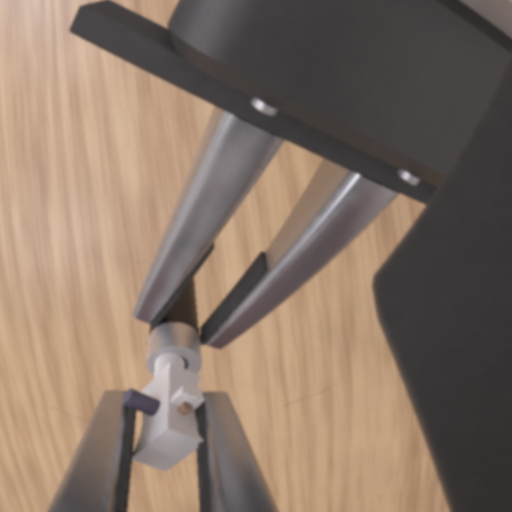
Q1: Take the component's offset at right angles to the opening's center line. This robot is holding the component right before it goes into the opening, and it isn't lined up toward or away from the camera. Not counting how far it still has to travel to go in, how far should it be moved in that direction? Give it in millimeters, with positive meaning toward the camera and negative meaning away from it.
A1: -1.2 mm
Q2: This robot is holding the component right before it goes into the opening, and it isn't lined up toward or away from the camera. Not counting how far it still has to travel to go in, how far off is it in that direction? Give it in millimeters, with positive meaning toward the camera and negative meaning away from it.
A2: +1.2 mm
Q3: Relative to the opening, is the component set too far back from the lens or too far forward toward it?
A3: Too far forward toward the lens, 1.2 mm.
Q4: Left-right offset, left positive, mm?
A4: 1.1 mm
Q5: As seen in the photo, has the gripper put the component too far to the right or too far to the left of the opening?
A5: It has put it too far to the left.
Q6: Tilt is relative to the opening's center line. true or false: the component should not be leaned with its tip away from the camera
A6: true
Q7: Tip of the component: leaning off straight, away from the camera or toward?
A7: Away
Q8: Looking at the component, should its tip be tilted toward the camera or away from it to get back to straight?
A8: toward
